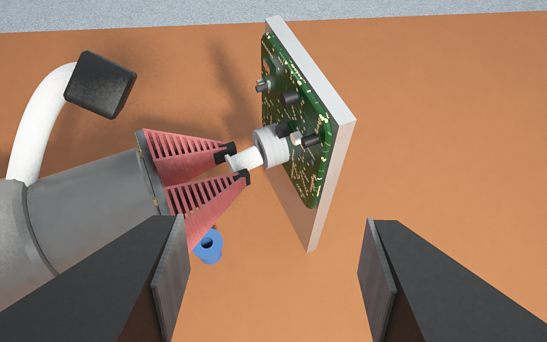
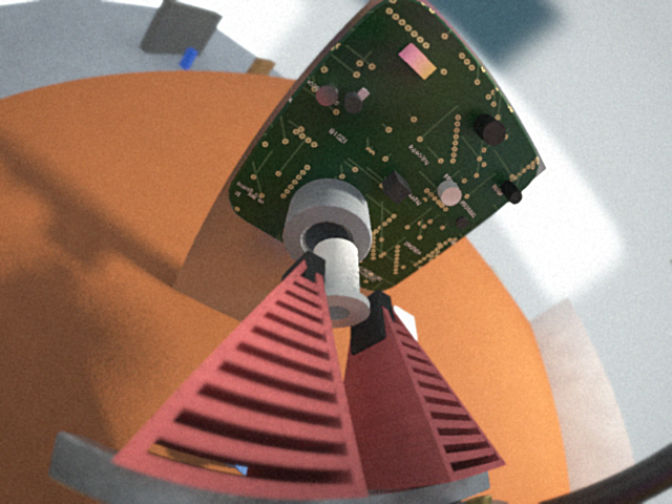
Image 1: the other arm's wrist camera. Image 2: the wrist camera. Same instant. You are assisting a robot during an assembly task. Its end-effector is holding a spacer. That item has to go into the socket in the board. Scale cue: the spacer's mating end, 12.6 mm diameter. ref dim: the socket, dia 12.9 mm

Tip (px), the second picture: (335, 253)
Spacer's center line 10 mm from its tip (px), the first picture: (244, 161)
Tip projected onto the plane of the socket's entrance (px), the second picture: (335, 247)
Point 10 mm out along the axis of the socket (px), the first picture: (245, 154)
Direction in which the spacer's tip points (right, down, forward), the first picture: [0.88, -0.44, 0.20]
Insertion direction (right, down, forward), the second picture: [-0.01, -0.69, 0.73]
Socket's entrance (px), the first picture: (259, 149)
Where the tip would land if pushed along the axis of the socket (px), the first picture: (261, 153)
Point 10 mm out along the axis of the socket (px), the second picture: (325, 267)
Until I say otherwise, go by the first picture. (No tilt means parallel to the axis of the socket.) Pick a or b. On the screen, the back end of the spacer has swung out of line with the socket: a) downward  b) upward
a
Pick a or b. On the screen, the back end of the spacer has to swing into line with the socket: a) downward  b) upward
b
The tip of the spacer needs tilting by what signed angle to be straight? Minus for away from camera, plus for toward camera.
-2°
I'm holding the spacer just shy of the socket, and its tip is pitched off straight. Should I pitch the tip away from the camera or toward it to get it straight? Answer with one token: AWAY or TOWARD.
AWAY
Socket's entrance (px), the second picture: (326, 242)
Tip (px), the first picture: (258, 154)
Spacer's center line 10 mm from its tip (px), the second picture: (335, 282)
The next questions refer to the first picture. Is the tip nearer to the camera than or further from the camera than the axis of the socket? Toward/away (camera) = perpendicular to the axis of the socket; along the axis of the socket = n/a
Nearer
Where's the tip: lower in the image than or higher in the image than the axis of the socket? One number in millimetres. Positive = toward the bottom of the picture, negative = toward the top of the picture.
+3
